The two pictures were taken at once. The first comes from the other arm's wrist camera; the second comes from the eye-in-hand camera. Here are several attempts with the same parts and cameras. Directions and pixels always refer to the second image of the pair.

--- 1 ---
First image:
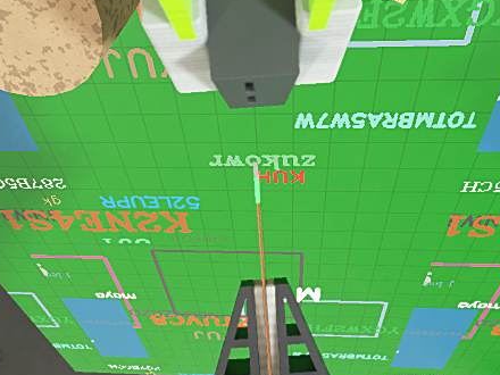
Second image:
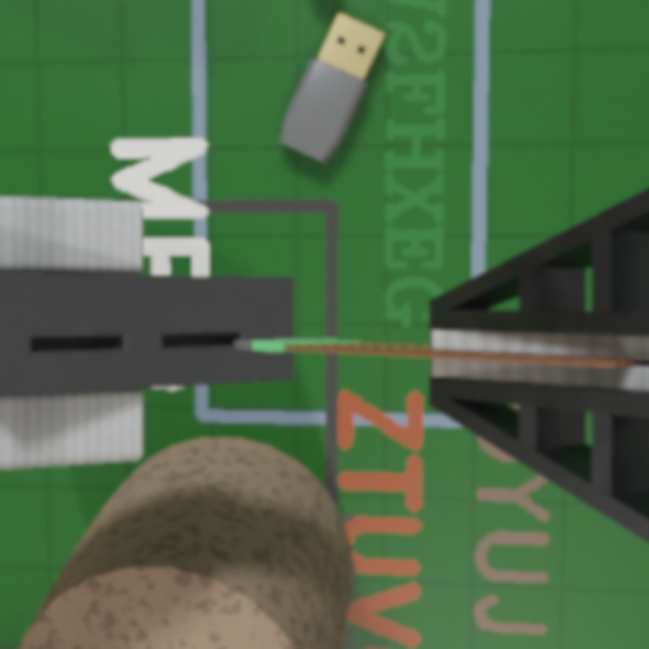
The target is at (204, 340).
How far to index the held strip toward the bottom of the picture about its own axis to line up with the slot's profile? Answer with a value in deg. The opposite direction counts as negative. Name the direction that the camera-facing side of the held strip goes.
0

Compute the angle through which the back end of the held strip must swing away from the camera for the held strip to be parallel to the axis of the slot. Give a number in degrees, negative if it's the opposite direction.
0

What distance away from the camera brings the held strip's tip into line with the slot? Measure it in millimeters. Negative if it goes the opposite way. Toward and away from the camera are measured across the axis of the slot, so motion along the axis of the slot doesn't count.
0.0

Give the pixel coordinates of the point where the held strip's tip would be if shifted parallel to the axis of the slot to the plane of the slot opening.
(204, 340)

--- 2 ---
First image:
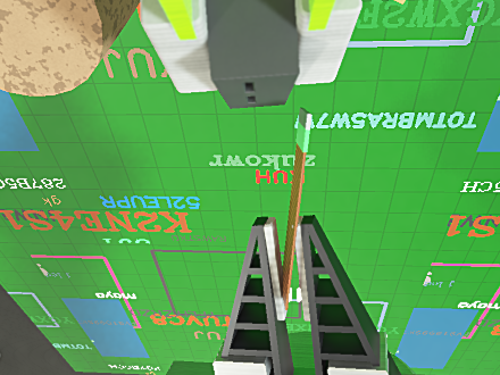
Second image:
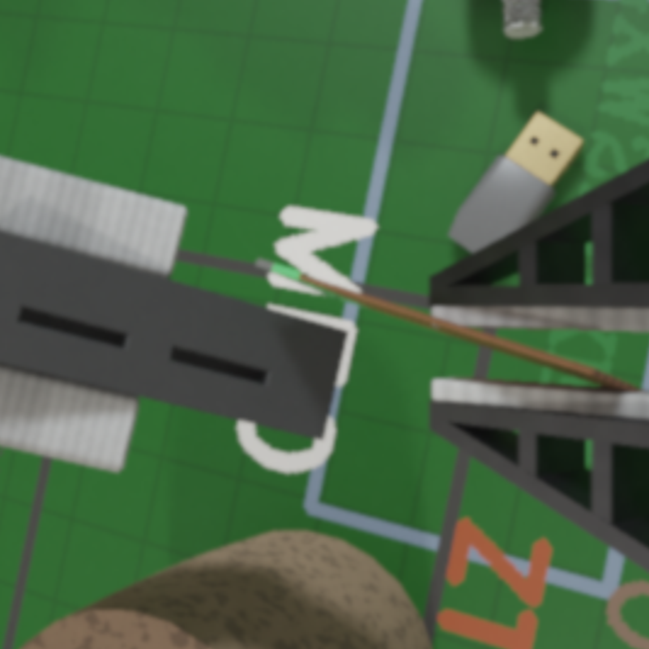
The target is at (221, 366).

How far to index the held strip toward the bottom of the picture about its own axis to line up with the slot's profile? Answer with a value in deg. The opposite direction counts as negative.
4

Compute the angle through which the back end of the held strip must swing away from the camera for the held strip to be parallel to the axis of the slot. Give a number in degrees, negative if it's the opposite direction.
-11

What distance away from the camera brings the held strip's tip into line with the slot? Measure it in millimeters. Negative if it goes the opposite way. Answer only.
-9.1

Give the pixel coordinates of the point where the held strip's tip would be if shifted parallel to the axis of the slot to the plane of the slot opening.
(284, 278)

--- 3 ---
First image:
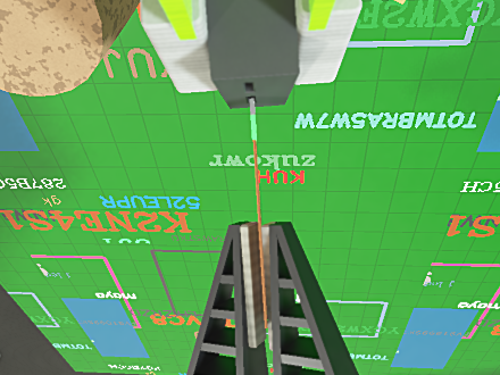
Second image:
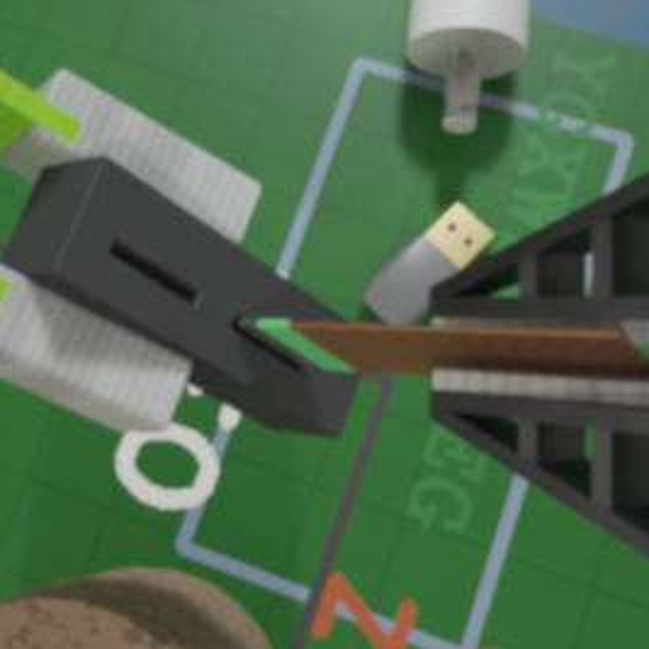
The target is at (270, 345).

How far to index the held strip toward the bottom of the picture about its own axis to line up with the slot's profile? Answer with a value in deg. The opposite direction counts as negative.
0

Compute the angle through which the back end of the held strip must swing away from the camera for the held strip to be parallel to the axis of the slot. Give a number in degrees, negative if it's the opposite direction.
0

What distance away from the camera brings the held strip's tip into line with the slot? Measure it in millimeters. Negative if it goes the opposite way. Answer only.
-0.2

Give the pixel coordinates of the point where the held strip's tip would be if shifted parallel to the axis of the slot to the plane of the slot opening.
(272, 343)

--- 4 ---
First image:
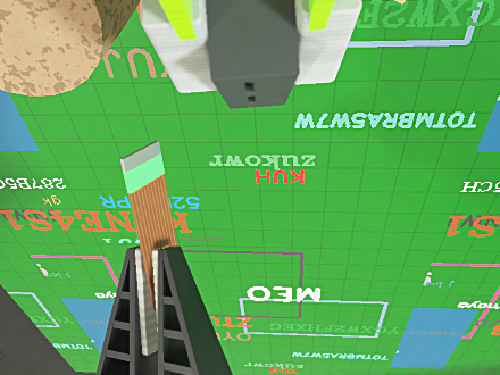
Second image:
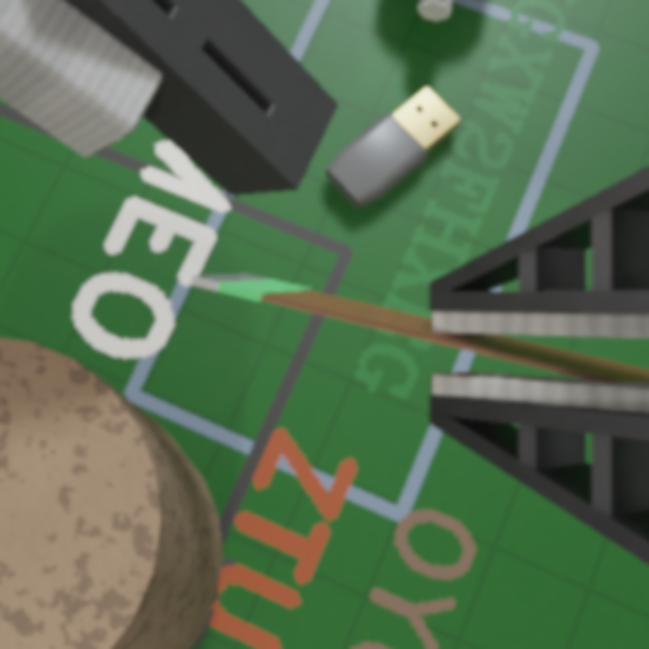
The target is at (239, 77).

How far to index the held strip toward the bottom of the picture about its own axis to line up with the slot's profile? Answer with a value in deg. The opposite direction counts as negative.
-32

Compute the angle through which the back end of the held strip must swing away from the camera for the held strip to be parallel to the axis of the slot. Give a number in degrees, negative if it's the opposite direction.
-18

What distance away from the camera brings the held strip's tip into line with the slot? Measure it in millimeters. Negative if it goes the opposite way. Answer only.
16.3

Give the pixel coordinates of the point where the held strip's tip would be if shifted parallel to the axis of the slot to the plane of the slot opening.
(170, 278)

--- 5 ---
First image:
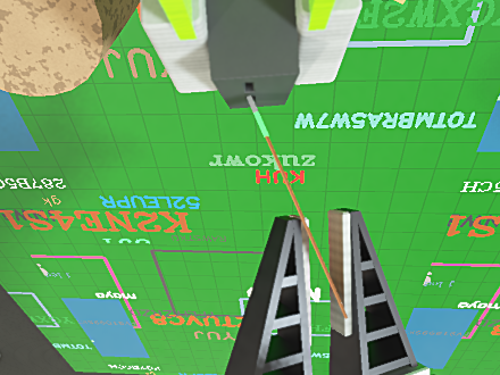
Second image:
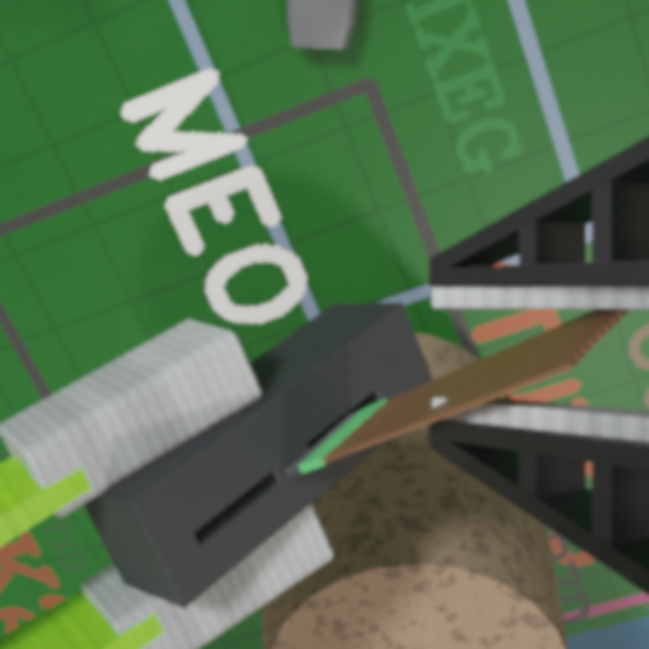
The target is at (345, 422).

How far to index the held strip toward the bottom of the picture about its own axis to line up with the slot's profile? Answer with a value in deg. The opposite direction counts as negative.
-2

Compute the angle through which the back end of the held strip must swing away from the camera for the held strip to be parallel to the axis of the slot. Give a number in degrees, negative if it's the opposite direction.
12

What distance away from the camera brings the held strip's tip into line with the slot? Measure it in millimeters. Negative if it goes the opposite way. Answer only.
4.7

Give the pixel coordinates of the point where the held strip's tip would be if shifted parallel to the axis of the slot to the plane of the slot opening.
(317, 445)

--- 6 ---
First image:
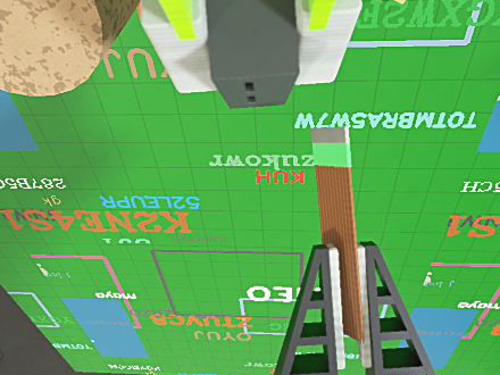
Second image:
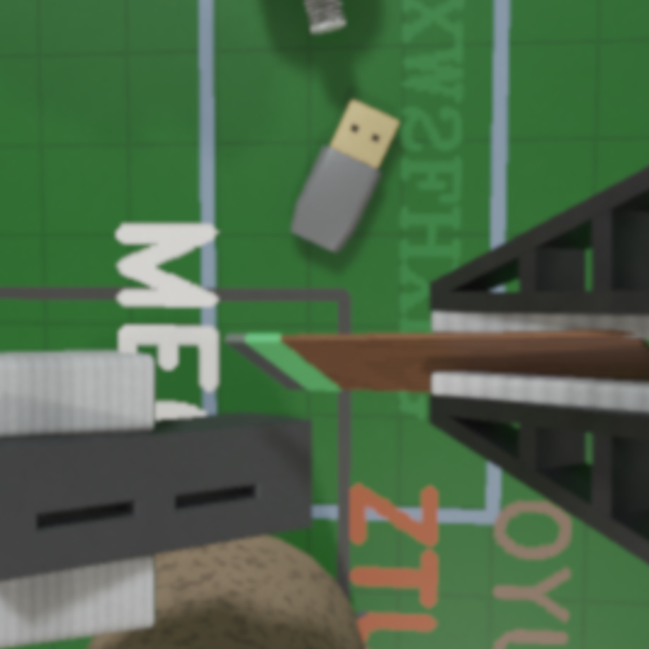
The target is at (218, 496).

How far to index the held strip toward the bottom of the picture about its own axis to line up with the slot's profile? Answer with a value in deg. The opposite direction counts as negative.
30

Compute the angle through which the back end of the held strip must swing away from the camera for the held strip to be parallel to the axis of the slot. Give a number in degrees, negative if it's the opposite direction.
-5

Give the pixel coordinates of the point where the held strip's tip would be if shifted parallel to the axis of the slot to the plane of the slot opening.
(220, 360)
